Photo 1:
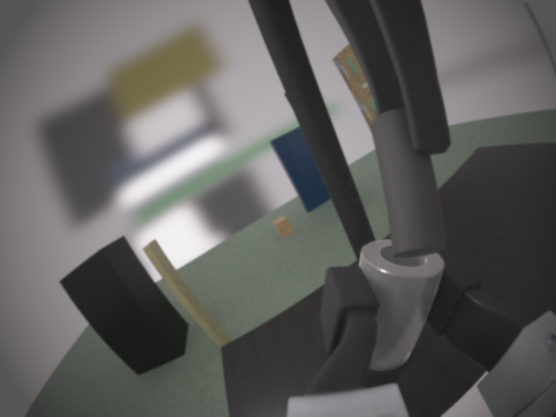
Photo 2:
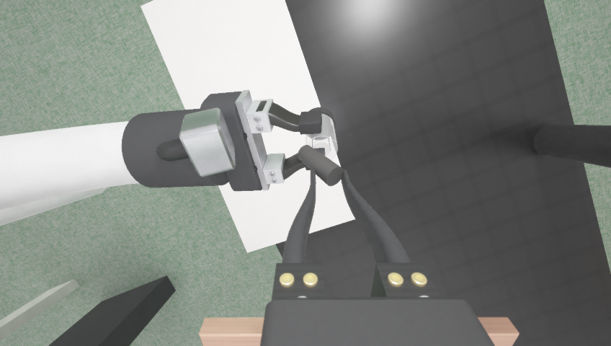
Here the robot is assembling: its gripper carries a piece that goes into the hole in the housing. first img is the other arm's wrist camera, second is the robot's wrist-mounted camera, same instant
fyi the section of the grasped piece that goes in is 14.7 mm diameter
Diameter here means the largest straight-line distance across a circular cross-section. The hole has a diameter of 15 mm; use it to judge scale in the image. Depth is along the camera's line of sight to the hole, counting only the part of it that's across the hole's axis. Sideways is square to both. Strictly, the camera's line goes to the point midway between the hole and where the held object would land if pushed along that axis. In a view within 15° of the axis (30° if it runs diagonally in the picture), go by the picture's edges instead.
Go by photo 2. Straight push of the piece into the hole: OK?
Not yet. Swing the piece's rear end 35 deg left, pivoting on its tip. Move the piece 13.5 mm right and 3.4 mm farther from the camera. Then push it straight in.
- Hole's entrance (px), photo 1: (403, 255)
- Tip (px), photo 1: (419, 252)
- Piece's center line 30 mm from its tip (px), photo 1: (400, 145)
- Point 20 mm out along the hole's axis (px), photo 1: (413, 188)
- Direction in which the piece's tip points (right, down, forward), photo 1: [-0.05, 0.94, -0.35]
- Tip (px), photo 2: (304, 152)
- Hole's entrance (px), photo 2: (321, 150)
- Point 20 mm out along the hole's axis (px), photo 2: (322, 165)
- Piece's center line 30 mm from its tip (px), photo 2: (328, 171)
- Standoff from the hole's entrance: 7.0 mm
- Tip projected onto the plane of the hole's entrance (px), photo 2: (304, 147)
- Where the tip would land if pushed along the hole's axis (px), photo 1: (412, 278)
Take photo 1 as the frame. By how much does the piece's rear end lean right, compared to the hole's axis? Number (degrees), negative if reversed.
-17
